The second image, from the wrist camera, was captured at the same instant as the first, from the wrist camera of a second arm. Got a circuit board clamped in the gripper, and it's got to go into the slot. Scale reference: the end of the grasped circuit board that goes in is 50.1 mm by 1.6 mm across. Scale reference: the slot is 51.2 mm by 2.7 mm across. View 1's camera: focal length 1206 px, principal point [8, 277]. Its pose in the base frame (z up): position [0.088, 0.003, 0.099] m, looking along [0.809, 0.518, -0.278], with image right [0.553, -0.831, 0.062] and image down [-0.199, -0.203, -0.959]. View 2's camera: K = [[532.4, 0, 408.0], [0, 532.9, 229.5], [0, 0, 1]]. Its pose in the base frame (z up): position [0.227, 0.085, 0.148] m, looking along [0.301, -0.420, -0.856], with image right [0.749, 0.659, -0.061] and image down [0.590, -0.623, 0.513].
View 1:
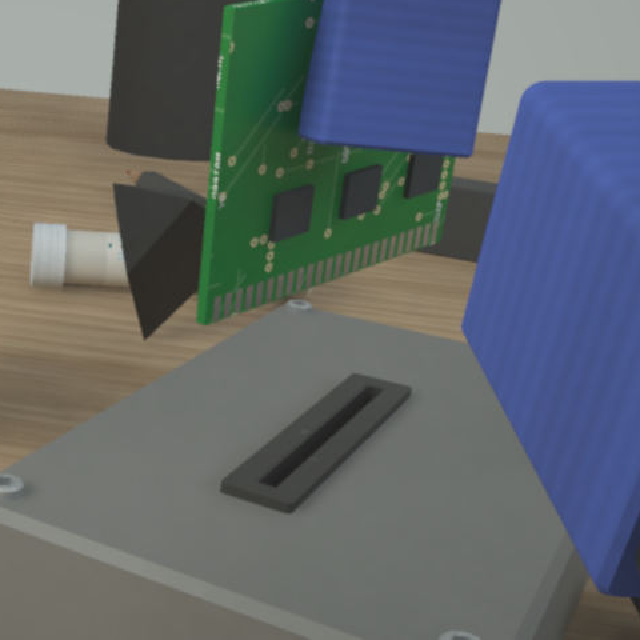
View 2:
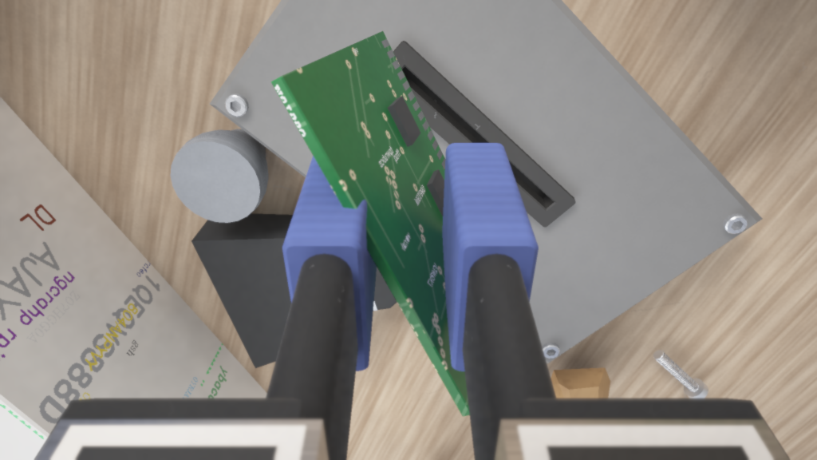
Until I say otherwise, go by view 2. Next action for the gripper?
Swing the circuit board's tail end 9° right and 5° away from the camera, pivoting on its leading end. Roll it 21° counterclockwise, as seen from its tail end. Move the circuit board 8.7 mm right and 8.9 mm away from the camera. Then slide it straight in.
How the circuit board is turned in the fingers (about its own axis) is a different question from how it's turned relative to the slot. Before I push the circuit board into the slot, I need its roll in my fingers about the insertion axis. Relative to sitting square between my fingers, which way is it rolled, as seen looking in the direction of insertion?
Counterclockwise
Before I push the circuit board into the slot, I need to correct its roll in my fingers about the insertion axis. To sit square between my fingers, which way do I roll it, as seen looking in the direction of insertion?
Clockwise
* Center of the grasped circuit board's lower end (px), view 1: [326, 279]
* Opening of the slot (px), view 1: [326, 429]
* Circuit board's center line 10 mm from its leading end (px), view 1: [335, 215]
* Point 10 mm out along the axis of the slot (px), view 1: [335, 370]
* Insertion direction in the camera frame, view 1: [-0.06, 0.96, 0.28]
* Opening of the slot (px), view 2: [480, 142]
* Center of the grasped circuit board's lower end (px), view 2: [440, 156]
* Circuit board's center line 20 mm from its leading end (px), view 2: [419, 197]
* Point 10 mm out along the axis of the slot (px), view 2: [482, 159]
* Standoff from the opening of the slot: 27.6 mm
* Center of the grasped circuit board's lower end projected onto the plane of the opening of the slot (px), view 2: [441, 110]
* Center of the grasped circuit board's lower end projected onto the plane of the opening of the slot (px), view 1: [302, 455]
